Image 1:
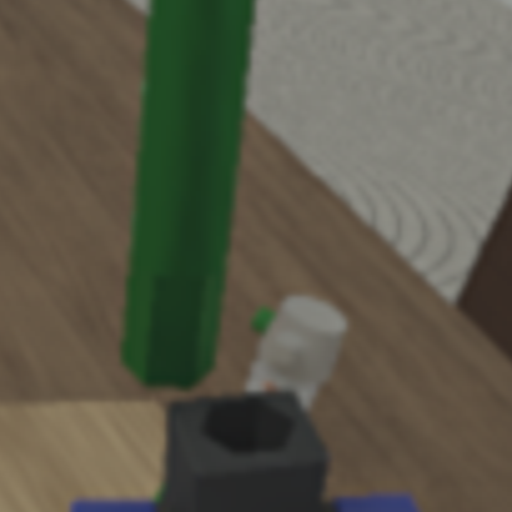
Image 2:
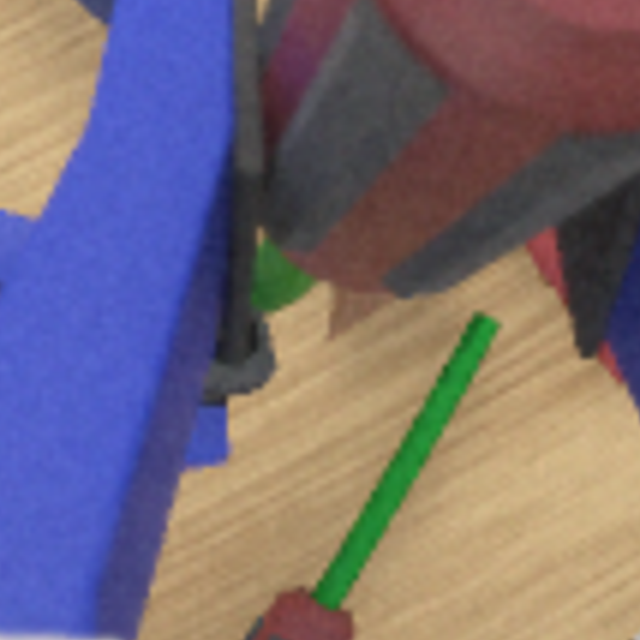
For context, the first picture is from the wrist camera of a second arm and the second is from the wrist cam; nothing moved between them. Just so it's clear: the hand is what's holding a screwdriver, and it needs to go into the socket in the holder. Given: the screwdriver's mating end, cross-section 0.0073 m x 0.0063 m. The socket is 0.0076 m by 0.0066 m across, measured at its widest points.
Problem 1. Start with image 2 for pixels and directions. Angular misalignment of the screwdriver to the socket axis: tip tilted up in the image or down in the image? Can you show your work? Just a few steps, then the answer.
Tip at (270, 285)
50 mm back along its center line: (327, 217)
If it were straight, that would be at (320, 195)
The difference has a component of 22.8 px down in the image
At about 10.97 px/mm, that's 22.8 / 10.97 = 2.1 mm
Its rear end leans asin(2.1 / 50) = 2° that way, so its tip points up in the image
Final answer: up
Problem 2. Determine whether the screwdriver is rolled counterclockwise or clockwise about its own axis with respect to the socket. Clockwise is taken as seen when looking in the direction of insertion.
clockwise
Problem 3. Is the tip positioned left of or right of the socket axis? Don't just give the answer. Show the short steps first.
Tip at (270, 285), socket at (229, 337)
Gap along the axis ≈ 1.9 mm
Pushed straight in, it lands at (268, 287)
Its miss has a component of 39.9 px right
Scale that way ≈ 8.66 px/mm
Offset = 39.9 / 8.66 = 4.6 mm
Final answer: right
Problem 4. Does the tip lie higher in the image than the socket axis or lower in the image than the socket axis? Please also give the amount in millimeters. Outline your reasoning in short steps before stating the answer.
Tip at (270, 285), socket at (229, 337)
Gap along the axis ≈ 1.9 mm
Pushed straight in, it lands at (268, 287)
Its miss has a component of 49.5 px up in the image
Scale that way ≈ 8.35 px/mm
Offset = 49.5 / 8.35 = 5.9 mm
Final answer: higher, 5.9 mm
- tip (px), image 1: (167, 369)
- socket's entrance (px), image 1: (247, 426)
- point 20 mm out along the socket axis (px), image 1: (269, 184)
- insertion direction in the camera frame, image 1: [0.01, 0.88, 0.48]
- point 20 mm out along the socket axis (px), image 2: (242, 313)
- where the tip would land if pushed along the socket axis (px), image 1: (166, 390)
